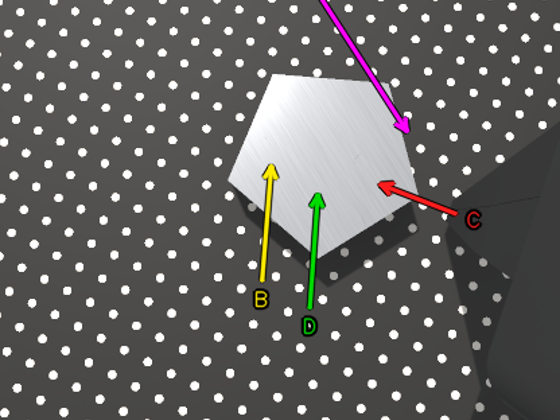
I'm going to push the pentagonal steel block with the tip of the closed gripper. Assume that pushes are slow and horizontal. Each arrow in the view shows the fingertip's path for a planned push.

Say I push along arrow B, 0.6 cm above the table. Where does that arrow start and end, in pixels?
From (262, 280) to (271, 166)

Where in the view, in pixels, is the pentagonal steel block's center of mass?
(320, 160)

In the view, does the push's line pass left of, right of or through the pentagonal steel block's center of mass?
Left of it

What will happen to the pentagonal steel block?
It slides, and turns clockwise by about 25° (seen from above).
